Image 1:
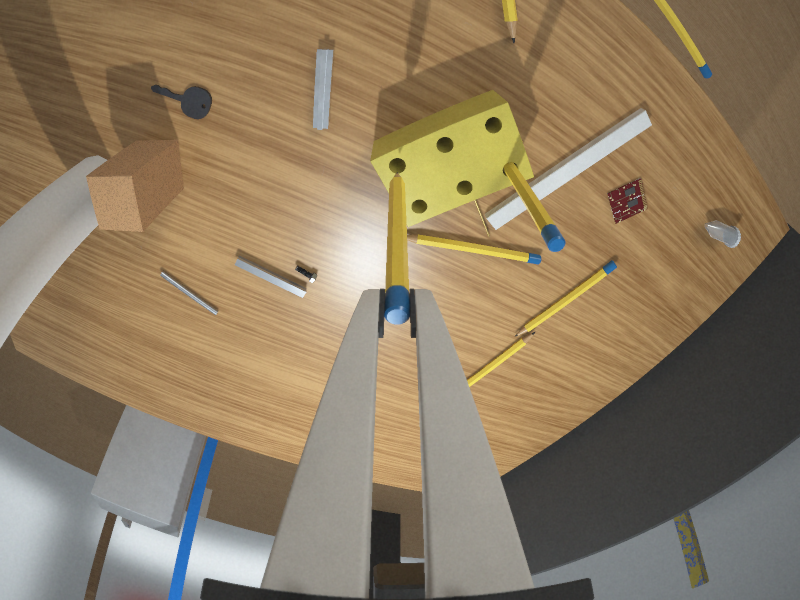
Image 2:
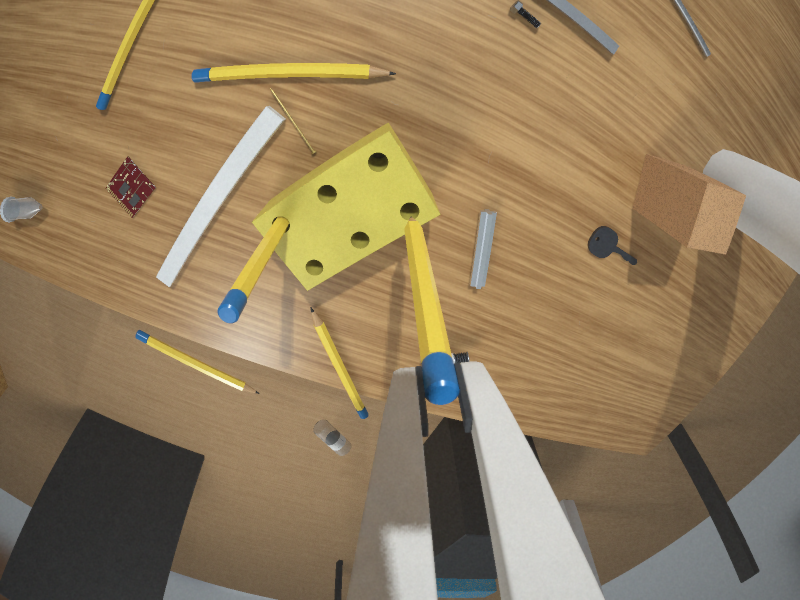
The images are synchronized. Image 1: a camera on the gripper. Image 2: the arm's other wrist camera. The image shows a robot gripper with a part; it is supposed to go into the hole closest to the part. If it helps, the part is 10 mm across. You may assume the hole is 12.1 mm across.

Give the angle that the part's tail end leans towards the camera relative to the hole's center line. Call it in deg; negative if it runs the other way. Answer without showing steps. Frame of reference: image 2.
0.1
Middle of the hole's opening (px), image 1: [397, 165]
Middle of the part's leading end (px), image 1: [397, 172]
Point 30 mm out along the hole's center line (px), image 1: [397, 182]
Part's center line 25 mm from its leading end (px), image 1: [397, 187]
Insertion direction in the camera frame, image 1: [0.00, -0.66, 0.75]
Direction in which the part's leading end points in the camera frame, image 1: [0.00, -0.66, 0.75]
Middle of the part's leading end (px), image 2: [411, 217]
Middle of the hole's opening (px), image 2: [409, 211]
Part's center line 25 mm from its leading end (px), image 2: [414, 233]
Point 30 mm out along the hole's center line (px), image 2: [413, 229]
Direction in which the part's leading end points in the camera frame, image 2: [-0.03, -0.54, 0.84]
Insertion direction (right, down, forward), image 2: [-0.03, -0.54, 0.84]
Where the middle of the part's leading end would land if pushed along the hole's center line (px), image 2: [409, 210]
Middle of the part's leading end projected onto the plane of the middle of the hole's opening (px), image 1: [397, 166]
